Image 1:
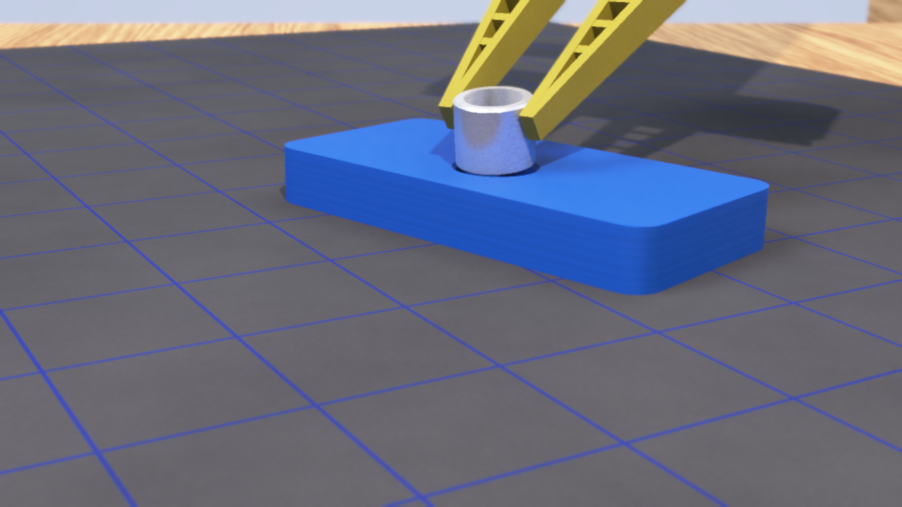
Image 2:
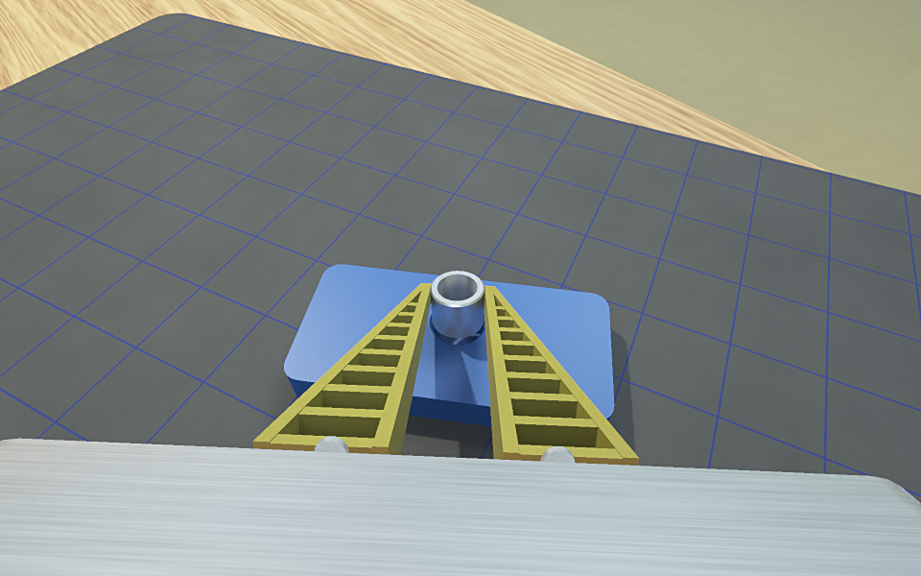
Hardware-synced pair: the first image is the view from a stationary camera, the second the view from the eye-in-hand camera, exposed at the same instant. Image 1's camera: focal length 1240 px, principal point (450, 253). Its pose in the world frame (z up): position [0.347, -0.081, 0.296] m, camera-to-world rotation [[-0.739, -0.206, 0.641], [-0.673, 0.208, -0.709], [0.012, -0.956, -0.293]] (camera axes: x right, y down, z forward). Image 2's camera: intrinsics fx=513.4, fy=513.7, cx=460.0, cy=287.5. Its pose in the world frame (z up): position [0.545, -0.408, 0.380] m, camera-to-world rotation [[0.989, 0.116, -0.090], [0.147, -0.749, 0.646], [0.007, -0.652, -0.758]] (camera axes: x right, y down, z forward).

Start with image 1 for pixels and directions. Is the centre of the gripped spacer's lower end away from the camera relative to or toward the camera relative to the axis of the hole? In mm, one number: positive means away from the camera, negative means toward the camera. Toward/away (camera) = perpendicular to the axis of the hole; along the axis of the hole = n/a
0.0

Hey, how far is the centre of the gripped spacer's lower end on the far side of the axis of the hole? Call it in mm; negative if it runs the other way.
0.0

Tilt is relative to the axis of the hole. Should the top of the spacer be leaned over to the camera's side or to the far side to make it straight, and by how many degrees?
To the far side, 7 degrees.

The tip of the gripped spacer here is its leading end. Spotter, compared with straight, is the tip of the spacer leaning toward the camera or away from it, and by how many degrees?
Away from the camera, 7°
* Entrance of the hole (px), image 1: (495, 166)
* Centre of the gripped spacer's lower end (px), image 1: (495, 160)
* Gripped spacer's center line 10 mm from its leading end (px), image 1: (494, 119)
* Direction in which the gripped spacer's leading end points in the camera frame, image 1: [0.05, 0.91, 0.41]
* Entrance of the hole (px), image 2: (458, 321)
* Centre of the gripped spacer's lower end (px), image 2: (458, 319)
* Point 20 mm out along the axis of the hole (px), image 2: (458, 285)
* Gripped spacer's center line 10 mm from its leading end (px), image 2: (457, 298)
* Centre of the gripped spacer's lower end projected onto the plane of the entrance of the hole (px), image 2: (458, 321)
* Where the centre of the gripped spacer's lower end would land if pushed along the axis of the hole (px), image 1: (495, 166)

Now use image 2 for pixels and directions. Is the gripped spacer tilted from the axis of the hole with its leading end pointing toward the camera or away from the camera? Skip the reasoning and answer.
Toward

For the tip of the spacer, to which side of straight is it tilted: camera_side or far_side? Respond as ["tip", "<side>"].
["tip", "camera_side"]
